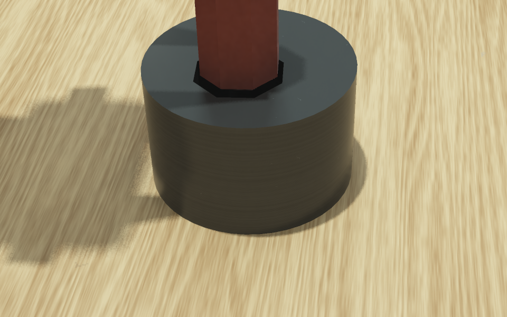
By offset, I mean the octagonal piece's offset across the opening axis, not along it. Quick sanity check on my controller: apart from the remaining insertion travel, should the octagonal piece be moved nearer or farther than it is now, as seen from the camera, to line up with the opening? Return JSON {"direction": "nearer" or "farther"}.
{"direction": "nearer"}
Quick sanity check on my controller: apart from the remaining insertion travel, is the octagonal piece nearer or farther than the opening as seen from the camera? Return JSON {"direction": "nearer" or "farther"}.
{"direction": "farther"}
